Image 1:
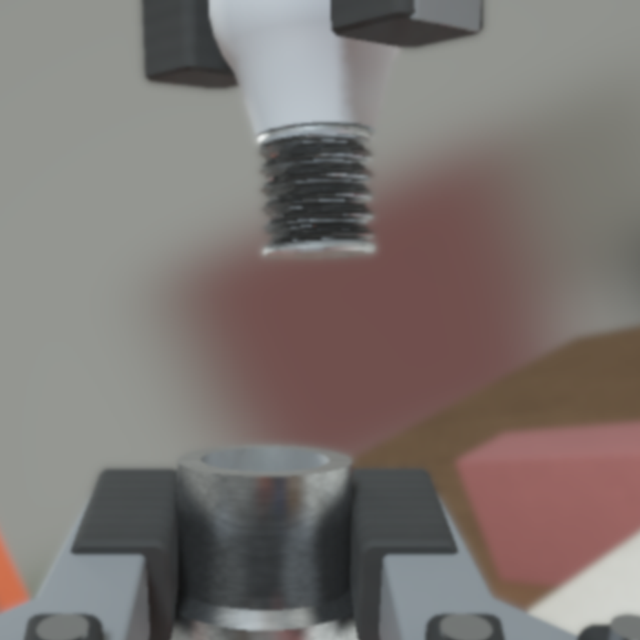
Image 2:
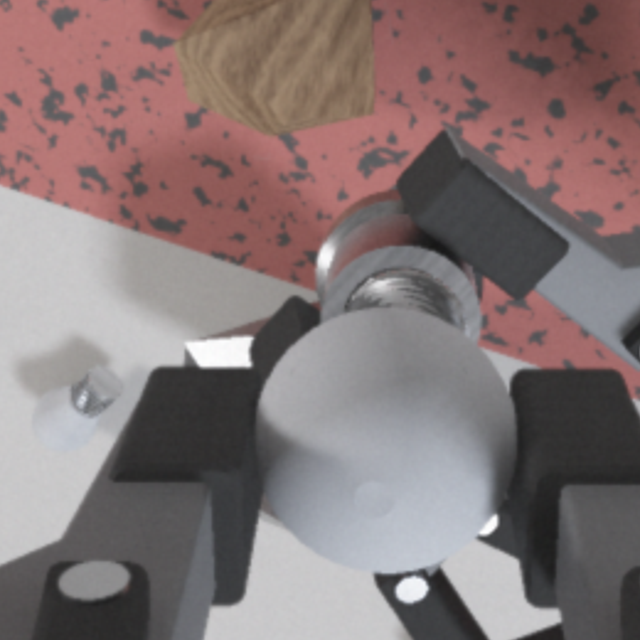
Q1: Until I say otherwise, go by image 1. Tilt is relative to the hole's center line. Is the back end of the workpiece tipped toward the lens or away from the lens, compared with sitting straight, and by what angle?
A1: Away from the lens, 3.2°
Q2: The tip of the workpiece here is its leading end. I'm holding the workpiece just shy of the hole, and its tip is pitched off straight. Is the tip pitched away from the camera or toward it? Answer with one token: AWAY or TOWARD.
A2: TOWARD
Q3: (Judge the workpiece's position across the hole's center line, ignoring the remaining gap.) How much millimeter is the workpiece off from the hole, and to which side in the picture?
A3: 6 mm to the right
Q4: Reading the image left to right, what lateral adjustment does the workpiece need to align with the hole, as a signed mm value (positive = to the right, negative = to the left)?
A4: -6 mm
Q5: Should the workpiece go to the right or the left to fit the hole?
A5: It should go to the left.
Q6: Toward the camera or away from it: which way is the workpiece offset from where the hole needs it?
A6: Away
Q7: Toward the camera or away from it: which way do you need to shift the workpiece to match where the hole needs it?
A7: Toward
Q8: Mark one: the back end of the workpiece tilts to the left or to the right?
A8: left
